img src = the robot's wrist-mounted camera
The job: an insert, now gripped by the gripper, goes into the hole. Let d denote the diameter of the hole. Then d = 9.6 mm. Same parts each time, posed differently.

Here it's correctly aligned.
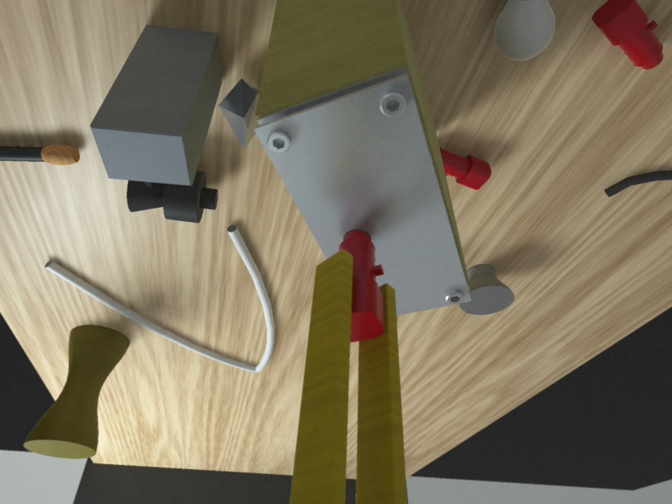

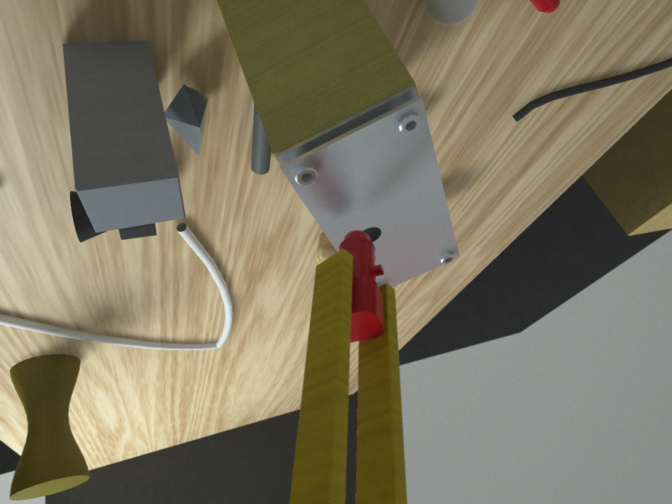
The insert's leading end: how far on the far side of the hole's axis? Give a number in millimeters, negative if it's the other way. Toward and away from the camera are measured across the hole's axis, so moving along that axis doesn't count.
-12.0
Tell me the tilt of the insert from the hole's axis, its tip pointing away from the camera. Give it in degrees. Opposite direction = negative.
+15.0
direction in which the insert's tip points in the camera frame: [0.05, -0.70, 0.72]

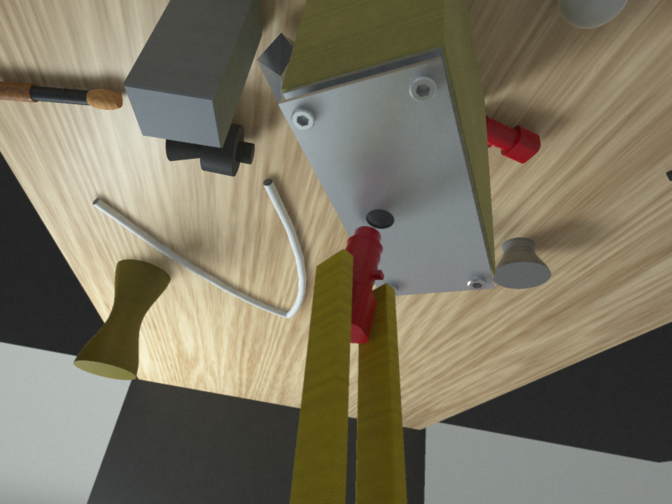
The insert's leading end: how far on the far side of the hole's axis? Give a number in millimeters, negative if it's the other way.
+3.3
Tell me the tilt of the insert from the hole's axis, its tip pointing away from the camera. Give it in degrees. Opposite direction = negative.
-4.3
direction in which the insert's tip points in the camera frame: [0.25, -0.80, 0.55]
